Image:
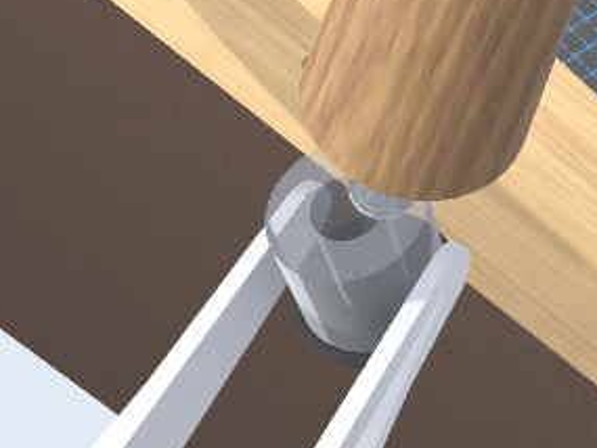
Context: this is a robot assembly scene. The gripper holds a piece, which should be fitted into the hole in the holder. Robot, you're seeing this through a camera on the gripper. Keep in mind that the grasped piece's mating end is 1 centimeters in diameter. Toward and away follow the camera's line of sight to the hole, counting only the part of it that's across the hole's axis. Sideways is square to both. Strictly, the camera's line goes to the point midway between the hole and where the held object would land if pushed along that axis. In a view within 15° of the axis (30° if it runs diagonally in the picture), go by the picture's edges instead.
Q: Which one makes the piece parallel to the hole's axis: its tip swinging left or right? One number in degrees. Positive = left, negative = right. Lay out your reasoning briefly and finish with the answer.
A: Tip at [382, 190]
30 mm back along its center line: [429, 67]
If it were straight, that would be at [341, 62]
The difference has a component of 81.5 px right
At about 8.29 px/mm, that's 81.5 / 8.29 = 9.8 mm
Its tail end leans asin(9.8 / 30) = 19° that way, so its tip points left
=> -19
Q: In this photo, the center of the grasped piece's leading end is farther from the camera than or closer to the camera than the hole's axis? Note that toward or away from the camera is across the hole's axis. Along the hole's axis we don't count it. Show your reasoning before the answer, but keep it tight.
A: Tip at [382, 190], hole at [347, 207]
Gap along the axis ≈ 12.9 mm
Pushed straight in, it lands at [396, 235]
Its miss has a component of 44.6 px closer to the camera
Scale that way ≈ 5.69 px/mm
Offset = 44.6 / 5.69 = 7.8 mm
=> Closer
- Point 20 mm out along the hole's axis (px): [320, 133]
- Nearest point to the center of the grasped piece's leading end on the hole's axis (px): [330, 161]
